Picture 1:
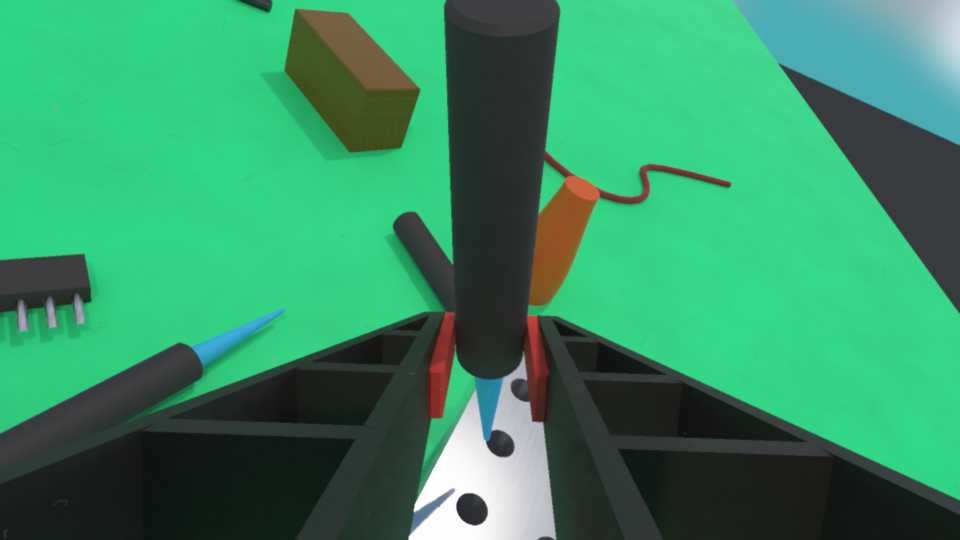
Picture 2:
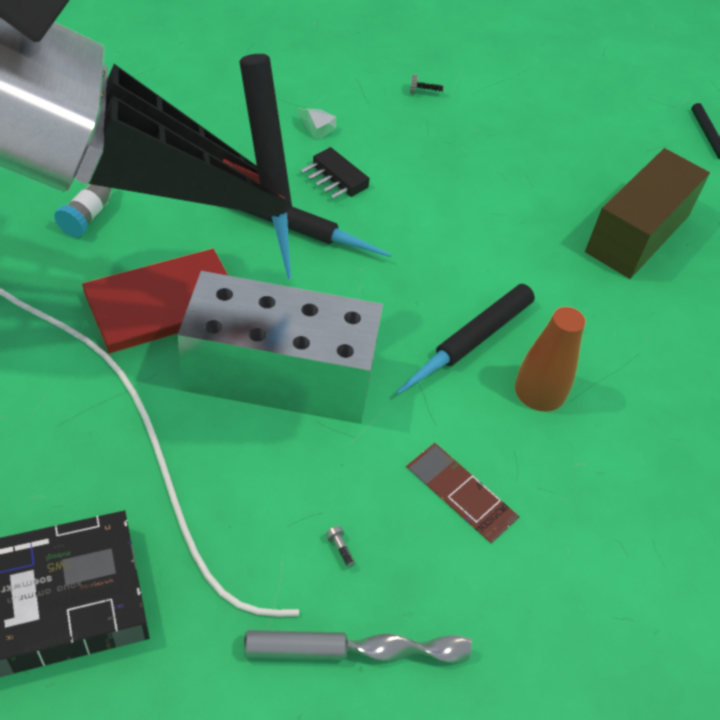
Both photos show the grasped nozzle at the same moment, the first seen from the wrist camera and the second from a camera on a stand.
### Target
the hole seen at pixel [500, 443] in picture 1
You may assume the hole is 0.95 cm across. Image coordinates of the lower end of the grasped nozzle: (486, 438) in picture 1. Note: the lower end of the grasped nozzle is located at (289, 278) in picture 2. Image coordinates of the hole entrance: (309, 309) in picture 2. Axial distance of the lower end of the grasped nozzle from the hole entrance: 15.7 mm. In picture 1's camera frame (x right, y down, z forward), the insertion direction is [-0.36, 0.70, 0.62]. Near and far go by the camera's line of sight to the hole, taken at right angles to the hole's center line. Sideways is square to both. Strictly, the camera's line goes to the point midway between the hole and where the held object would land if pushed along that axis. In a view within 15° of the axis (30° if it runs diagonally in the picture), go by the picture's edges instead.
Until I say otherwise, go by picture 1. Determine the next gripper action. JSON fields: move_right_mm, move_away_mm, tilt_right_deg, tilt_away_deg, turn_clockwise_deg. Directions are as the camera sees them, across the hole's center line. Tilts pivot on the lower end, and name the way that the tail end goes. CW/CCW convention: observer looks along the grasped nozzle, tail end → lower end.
{"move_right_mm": 4.0, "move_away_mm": 14.1, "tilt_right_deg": 14, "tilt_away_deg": 16, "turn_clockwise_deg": 0}

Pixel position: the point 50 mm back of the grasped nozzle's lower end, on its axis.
(490, 328)

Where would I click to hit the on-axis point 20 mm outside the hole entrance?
(526, 406)

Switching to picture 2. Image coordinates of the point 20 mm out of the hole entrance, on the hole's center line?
(311, 285)

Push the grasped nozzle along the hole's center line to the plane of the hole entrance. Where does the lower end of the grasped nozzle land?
(288, 297)

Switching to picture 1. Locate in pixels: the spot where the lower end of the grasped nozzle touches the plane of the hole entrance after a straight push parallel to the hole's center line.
(466, 467)

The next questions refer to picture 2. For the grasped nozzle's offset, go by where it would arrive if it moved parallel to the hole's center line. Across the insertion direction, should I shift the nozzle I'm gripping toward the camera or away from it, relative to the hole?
I should shift it toward the camera.

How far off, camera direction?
8 mm too far from the camera.
